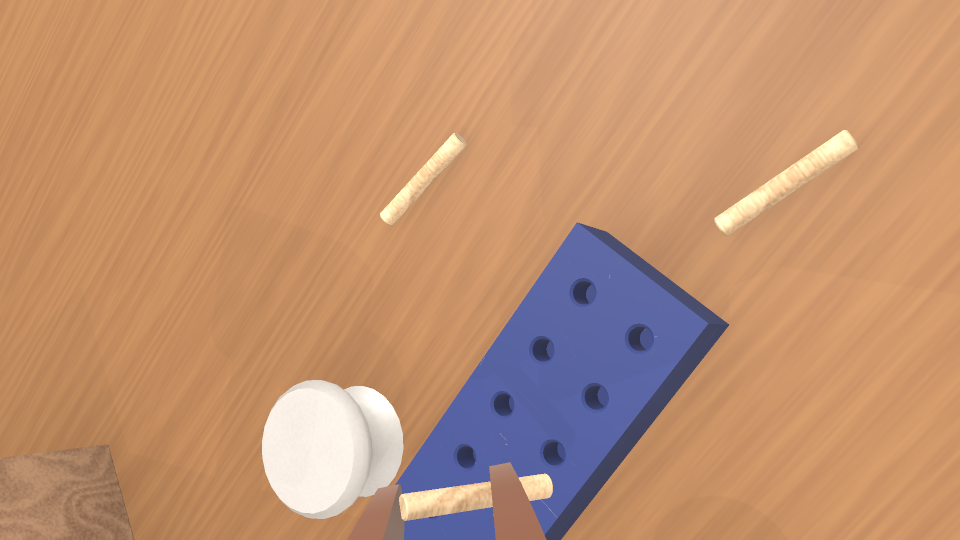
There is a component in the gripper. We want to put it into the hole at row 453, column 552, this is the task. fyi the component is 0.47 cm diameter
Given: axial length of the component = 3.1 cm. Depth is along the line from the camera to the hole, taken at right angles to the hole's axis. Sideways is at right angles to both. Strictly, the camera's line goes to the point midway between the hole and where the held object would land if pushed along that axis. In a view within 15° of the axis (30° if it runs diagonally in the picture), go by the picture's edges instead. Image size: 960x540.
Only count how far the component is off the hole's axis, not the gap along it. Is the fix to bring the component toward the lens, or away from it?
Away from the lens, 2.0 mm.
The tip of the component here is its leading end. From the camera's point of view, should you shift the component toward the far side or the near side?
The far side
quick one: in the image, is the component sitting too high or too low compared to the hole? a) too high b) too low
b
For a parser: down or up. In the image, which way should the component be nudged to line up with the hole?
up
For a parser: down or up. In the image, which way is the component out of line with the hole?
down
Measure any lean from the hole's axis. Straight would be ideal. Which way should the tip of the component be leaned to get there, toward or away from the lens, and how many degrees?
Away from the lens, 31.8°
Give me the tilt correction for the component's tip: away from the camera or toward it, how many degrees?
Away from the camera, 31.8°
